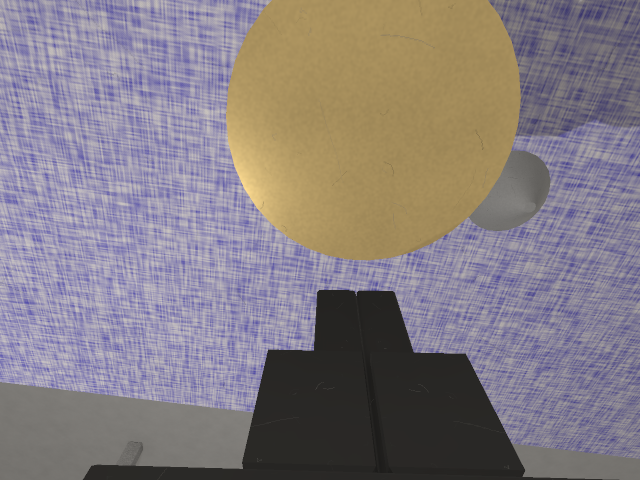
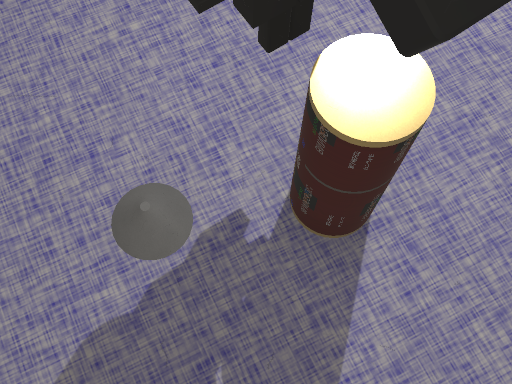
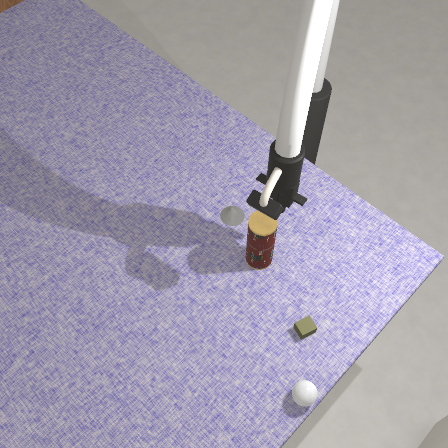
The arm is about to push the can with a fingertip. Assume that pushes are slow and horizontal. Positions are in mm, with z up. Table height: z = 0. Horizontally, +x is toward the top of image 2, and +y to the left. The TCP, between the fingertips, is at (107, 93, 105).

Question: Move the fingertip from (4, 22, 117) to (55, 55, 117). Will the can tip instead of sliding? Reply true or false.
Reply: true
